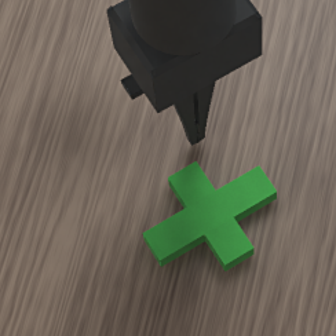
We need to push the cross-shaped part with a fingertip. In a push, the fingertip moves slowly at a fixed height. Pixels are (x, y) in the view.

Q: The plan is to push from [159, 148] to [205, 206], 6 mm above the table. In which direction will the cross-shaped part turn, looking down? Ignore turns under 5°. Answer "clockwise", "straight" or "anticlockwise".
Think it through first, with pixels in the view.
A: In the view, it goes mostly down.
The center of mass is at [210, 215].
The push's line passes through the center of mass.
Pushing down, through the center of mass, slides it with almost no turn.
Answer: straight
